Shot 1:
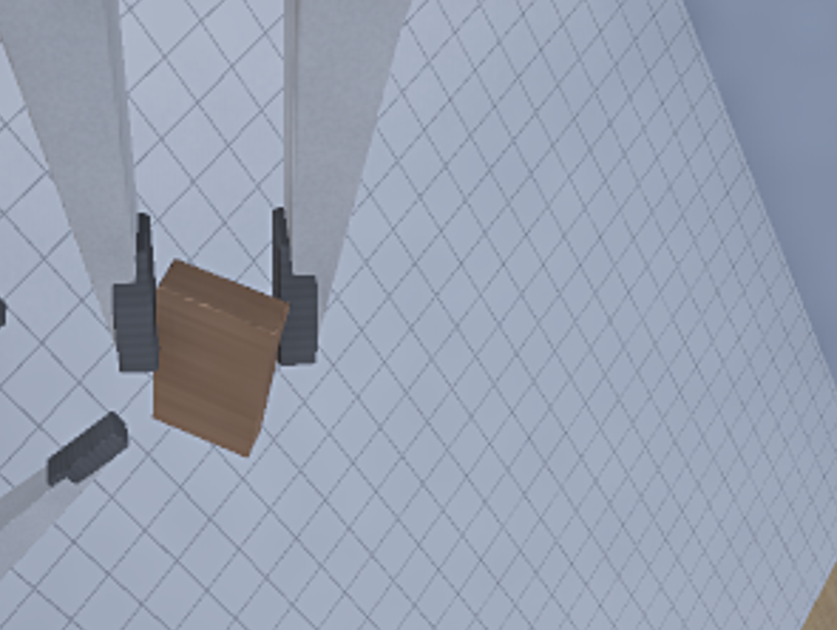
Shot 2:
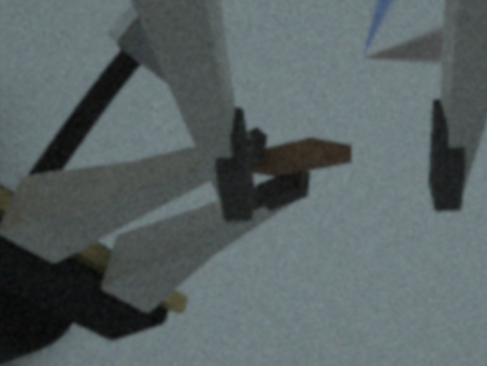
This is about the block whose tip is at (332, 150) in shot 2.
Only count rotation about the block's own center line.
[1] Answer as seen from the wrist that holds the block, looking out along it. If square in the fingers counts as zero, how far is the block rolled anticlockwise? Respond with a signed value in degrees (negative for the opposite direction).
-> -26

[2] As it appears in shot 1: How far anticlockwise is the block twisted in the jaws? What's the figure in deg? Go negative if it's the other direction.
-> -26

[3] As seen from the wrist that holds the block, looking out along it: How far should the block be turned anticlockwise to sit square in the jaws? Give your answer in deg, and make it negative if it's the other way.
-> 26
